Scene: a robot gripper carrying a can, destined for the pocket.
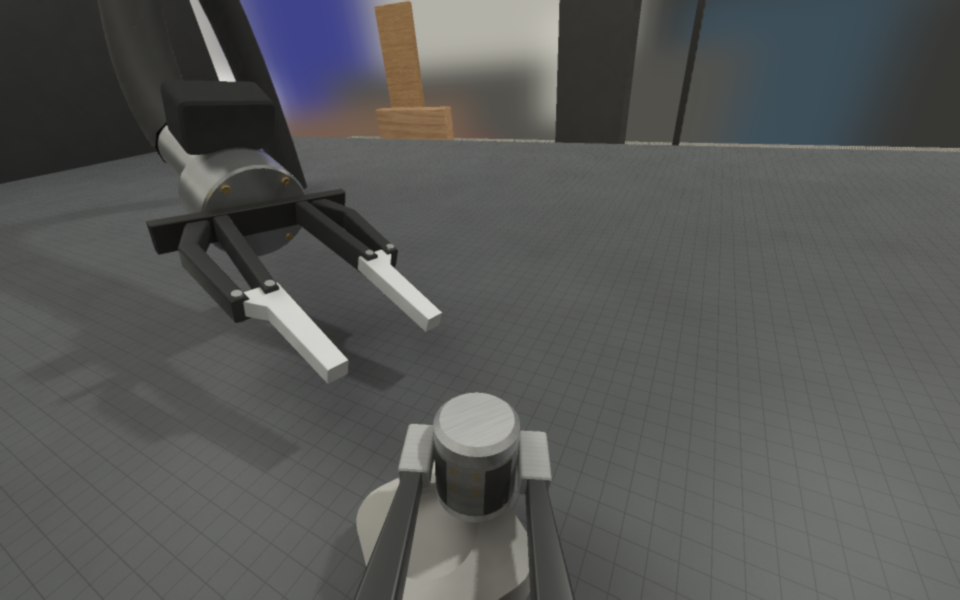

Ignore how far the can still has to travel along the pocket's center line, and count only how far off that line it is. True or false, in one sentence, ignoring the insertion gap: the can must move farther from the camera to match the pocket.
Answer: False, it must not move farther from the camera.
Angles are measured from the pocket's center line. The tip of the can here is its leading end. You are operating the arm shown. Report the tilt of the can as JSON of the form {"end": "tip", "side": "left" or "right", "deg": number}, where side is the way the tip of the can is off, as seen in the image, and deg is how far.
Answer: {"end": "tip", "side": "left", "deg": 7}
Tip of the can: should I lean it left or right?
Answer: Right.
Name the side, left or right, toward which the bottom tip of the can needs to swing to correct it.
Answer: right
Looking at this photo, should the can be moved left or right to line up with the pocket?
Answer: It should be moved left.
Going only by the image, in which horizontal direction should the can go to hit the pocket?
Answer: Leftward
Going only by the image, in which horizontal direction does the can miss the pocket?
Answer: Rightward
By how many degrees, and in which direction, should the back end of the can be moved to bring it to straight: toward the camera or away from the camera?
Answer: 4°, toward the camera
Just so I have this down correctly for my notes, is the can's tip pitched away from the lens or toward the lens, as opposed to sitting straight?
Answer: Toward
